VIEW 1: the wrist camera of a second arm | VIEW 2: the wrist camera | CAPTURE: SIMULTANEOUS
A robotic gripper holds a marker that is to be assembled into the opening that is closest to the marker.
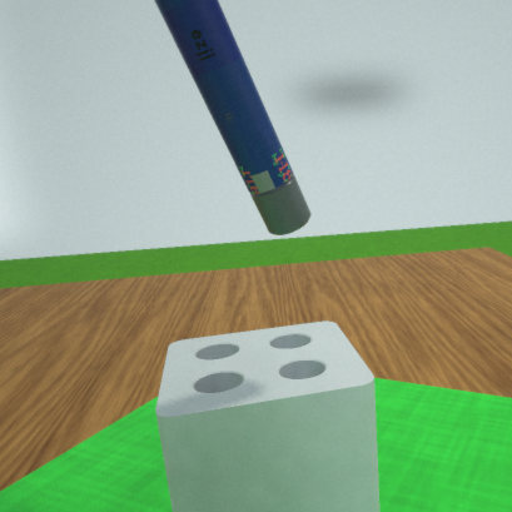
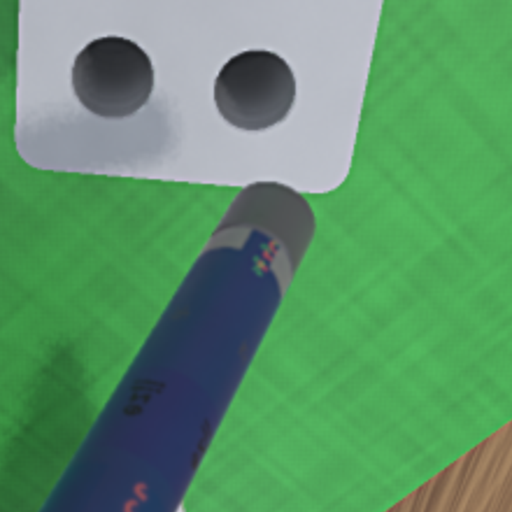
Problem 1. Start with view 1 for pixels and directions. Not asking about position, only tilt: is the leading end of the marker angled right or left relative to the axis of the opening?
Right
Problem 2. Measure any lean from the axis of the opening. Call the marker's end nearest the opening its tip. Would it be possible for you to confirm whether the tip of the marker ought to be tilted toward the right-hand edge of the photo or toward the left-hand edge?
It ought to be tilted toward the left-hand edge.
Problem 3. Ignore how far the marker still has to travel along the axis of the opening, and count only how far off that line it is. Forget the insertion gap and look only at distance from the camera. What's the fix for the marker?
Move it away from the camera.
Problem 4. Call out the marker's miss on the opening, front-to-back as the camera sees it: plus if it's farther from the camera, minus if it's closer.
-5 mm
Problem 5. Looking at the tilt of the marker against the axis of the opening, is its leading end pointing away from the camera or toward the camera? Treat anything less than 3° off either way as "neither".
Away
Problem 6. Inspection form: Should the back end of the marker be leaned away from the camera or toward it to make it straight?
The back end should be leaned 15° away from the camera.
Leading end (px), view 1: (291, 224)
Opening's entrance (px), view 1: (302, 368)
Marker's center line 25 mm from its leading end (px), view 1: (253, 143)
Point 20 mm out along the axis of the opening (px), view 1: (297, 309)
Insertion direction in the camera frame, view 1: [0.05, 0.96, 0.27]
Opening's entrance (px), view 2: (254, 91)
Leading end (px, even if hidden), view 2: (274, 217)
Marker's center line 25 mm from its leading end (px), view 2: (220, 313)
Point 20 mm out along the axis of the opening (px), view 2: (265, 127)
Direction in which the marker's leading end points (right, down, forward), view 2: [0.37, -0.62, 0.69]
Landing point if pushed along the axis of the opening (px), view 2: (248, 116)
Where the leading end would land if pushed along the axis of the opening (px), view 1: (303, 374)
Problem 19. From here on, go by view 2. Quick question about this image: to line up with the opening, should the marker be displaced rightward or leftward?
It should be displaced rightward.
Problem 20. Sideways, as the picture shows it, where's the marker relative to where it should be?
Too far left
